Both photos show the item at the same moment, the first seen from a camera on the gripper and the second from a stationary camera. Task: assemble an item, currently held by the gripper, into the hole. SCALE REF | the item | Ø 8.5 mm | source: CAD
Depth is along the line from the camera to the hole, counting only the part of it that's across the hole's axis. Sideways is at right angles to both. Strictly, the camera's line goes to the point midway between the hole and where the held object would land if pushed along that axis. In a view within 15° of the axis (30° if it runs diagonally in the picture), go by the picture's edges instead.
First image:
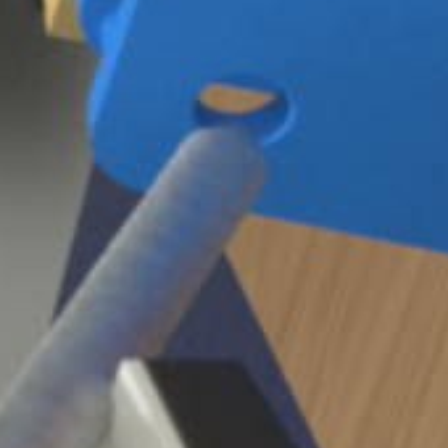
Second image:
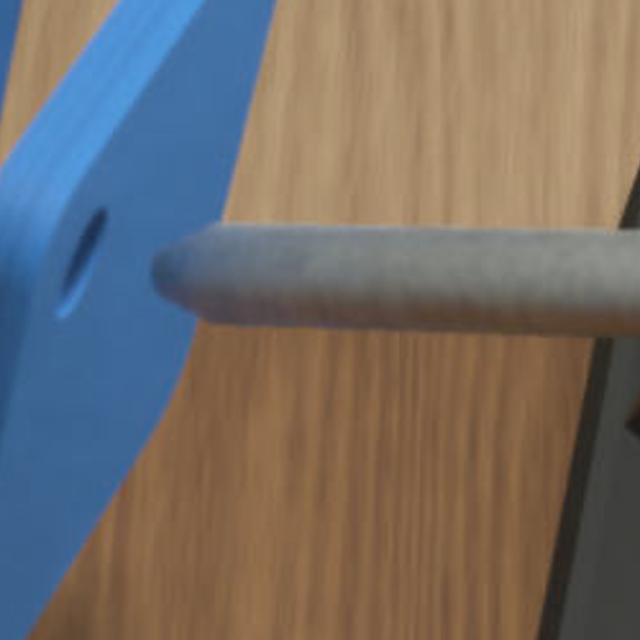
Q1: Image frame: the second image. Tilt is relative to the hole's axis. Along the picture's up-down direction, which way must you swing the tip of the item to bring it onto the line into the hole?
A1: Upward
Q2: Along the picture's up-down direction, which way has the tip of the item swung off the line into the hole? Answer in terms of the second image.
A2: Downward
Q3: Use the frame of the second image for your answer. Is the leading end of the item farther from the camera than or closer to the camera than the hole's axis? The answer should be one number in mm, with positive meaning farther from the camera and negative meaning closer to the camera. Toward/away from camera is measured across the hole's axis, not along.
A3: -0.4
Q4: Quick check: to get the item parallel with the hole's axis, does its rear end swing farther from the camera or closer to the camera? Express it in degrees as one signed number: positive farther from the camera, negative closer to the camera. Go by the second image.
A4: +17
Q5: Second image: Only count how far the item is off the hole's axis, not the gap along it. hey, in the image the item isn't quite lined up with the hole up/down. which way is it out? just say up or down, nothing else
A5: up
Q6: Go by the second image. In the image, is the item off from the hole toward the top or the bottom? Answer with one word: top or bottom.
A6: top
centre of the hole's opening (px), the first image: (242, 111)
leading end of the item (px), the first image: (238, 141)
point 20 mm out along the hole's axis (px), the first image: (269, 234)
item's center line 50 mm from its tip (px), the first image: (52, 420)
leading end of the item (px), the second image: (161, 272)
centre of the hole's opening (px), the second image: (82, 262)
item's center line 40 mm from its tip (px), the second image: (627, 284)
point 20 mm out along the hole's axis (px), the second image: (303, 349)
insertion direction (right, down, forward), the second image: [-0.88, -0.37, 0.29]
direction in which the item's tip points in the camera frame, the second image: [-0.84, -0.03, 0.55]
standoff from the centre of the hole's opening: 6.6 mm
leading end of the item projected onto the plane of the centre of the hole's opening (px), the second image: (89, 243)
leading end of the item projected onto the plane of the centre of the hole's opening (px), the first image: (230, 103)
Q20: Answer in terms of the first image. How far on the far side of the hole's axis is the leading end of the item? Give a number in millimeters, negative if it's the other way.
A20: -1.4
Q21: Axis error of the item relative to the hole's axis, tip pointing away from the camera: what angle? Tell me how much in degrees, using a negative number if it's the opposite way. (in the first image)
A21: +11
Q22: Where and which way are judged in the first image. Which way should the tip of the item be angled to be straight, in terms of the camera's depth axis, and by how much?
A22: Toward the camera, 11°
